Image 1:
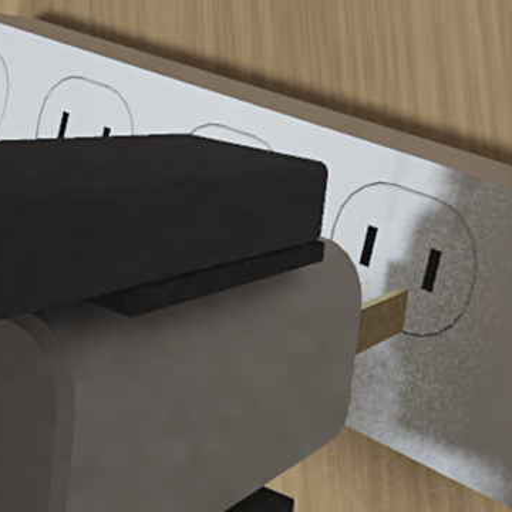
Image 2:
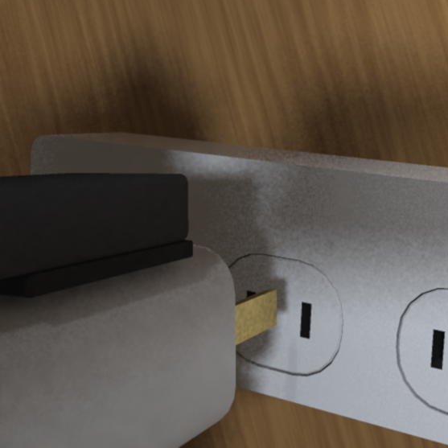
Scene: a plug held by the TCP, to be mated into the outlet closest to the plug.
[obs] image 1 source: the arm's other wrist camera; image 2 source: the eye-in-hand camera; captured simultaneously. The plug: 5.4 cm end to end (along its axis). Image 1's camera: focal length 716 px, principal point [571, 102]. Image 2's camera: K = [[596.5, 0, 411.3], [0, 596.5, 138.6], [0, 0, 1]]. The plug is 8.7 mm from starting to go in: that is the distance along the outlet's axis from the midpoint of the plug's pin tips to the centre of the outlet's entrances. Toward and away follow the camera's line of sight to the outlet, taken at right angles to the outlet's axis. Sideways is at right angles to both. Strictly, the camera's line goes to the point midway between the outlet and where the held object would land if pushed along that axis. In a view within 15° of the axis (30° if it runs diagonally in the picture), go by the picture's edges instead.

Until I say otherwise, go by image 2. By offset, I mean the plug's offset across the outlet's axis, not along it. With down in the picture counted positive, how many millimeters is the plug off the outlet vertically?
-5 mm

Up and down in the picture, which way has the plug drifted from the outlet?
Up

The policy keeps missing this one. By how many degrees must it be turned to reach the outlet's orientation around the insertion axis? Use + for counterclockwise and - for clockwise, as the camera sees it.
-6°

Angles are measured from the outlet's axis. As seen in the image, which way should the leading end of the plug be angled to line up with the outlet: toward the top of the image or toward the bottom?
top

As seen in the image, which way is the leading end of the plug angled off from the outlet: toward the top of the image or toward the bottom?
bottom
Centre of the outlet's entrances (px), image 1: [399, 258]
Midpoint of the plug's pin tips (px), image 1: [368, 298]
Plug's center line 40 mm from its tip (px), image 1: [121, 397]
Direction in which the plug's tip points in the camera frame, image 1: [0.36, 0.01, 0.93]
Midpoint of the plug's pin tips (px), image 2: [244, 303]
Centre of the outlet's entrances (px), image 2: [277, 314]
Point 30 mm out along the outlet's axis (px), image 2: [165, 378]
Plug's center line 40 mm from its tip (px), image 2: [40, 386]
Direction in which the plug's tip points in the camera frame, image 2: [0.36, 0.01, 0.93]
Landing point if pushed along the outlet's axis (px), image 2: [271, 289]
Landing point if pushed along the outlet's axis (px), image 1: [400, 288]
